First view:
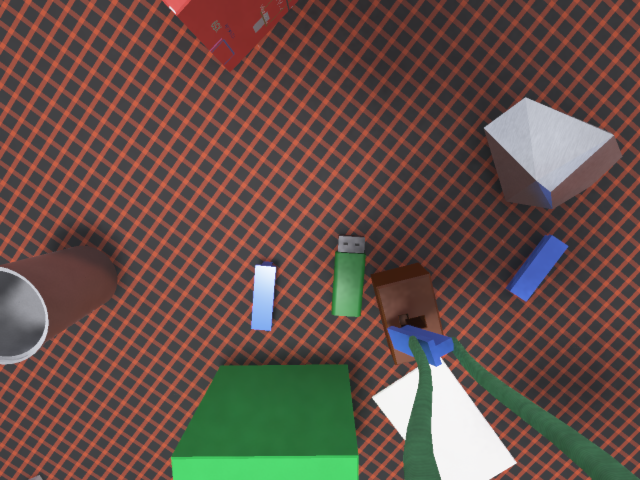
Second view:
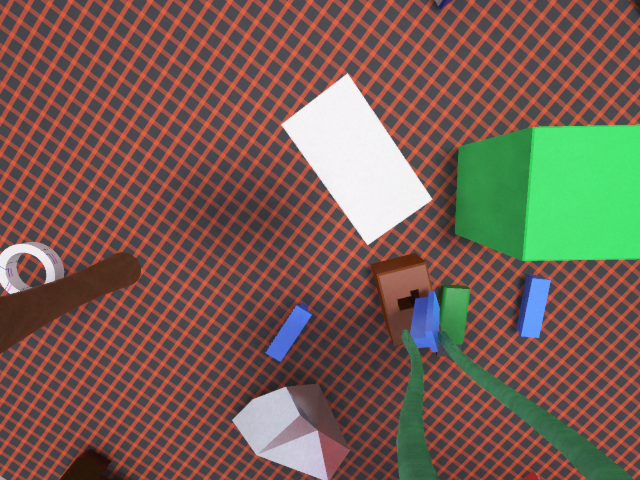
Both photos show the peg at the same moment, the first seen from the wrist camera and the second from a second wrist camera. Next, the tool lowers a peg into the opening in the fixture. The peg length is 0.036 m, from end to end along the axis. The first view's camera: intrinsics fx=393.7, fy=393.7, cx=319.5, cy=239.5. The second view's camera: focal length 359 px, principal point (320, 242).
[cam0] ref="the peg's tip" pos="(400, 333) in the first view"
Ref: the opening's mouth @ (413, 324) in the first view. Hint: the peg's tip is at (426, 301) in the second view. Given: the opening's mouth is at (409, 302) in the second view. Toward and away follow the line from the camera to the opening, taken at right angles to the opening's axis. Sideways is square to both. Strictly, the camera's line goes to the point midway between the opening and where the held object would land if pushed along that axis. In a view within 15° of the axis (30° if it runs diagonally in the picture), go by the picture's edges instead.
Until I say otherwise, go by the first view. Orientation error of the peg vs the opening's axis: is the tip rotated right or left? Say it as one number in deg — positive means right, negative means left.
-21
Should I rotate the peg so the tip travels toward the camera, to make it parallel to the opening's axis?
Yes
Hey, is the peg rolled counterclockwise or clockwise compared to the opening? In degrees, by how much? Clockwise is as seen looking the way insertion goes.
4 degrees counterclockwise
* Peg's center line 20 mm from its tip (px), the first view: (422, 341)
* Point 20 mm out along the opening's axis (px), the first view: (423, 341)
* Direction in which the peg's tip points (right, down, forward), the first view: [-0.29, 0.06, 0.96]
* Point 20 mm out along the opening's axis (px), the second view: (419, 316)
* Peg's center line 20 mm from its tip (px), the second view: (424, 322)
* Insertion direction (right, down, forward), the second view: [0.01, -0.17, 0.99]
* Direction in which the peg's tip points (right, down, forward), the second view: [0.31, -0.37, 0.88]
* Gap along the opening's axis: 5.5 mm
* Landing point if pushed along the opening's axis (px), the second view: (424, 297)
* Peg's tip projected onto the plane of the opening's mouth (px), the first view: (397, 329)
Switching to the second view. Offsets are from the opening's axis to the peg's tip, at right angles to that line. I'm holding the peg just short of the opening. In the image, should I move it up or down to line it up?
down
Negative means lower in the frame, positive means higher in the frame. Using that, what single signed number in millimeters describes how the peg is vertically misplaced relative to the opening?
+2.7 mm
